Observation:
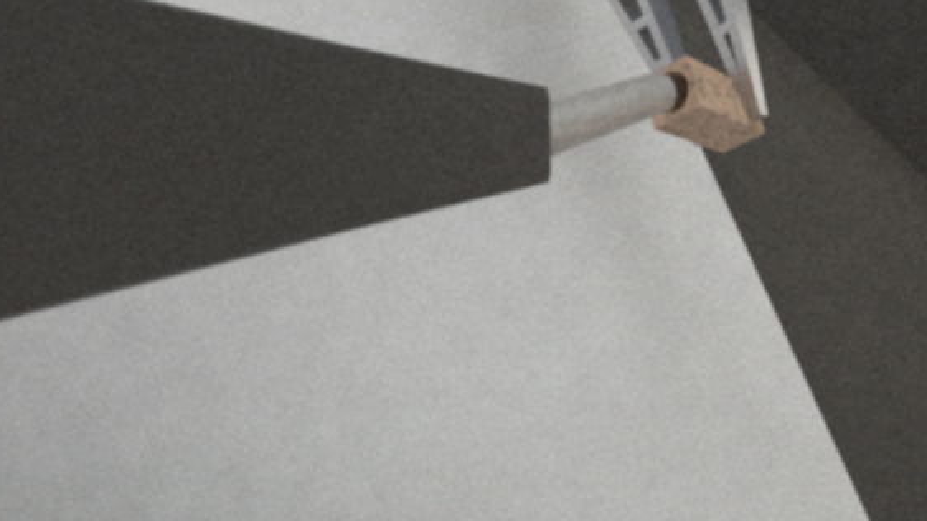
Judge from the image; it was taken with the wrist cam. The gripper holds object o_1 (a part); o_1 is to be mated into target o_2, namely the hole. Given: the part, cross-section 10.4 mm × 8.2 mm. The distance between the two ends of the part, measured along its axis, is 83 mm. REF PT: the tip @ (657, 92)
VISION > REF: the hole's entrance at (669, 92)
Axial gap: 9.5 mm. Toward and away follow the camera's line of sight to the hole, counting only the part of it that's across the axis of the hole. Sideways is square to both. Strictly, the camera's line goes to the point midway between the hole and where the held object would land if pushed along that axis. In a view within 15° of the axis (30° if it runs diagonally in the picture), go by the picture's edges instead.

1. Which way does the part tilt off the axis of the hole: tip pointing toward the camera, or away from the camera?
away
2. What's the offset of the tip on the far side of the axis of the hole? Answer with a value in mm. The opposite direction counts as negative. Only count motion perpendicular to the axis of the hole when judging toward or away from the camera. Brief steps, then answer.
Tip at (657, 92), hole at (669, 92)
Gap along the axis ≈ 9.5 mm
Pushed straight in, it lands at (678, 101)
Its miss has a component of 11.2 px toward the camera
Scale that way ≈ 3.07 px/mm
Offset = 11.2 / 3.07 = 3.6 mm
=> -3.6
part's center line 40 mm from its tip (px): (566, 123)
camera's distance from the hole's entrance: 19.4 cm
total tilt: 24°
